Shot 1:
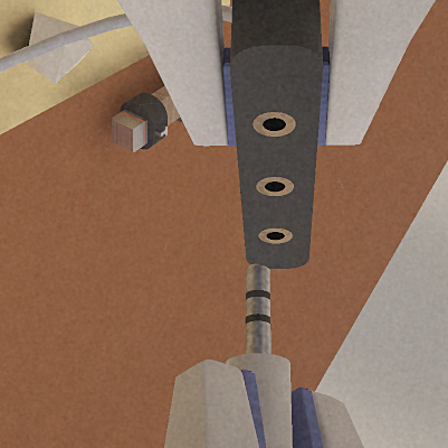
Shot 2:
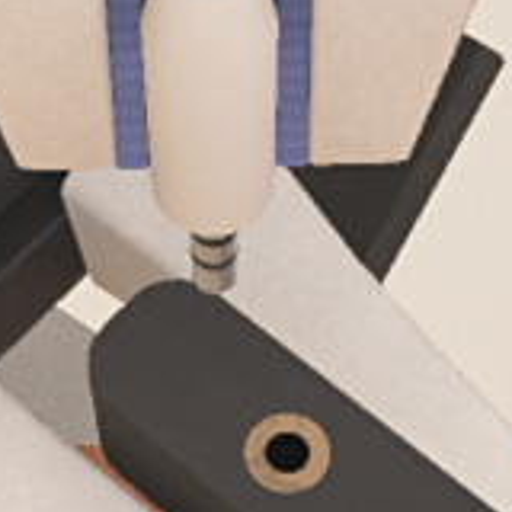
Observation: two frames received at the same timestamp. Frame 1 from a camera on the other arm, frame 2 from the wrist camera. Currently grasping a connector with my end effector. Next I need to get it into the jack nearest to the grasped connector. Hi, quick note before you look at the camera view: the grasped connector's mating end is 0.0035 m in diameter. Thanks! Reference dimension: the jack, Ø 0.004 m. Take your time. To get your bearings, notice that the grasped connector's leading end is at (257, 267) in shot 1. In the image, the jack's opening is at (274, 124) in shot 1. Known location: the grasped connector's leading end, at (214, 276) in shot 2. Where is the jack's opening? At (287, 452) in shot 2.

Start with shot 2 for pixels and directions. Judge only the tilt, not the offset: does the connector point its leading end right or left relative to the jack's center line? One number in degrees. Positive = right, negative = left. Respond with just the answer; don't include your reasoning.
-1

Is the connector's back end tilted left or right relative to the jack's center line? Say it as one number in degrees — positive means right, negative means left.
1
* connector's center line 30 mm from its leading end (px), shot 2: (209, 55)

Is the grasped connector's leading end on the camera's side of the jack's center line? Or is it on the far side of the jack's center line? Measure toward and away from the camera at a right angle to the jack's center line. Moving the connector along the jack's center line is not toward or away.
far side

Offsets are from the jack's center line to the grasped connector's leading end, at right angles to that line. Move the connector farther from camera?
No
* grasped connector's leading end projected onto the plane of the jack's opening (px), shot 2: (224, 436)
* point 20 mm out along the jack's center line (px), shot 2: (287, 348)

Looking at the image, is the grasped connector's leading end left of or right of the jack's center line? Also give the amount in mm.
left, 5.5 mm

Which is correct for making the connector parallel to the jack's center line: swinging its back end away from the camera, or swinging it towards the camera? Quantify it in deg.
0°
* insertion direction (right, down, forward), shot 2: [0.06, 0.55, 0.83]
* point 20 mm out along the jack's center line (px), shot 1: (274, 227)
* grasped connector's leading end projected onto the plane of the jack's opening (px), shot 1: (259, 106)
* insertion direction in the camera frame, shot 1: [0.02, -0.82, 0.57]
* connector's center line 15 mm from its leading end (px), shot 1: (258, 370)

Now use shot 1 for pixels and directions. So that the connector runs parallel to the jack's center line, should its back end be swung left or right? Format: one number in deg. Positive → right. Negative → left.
-1
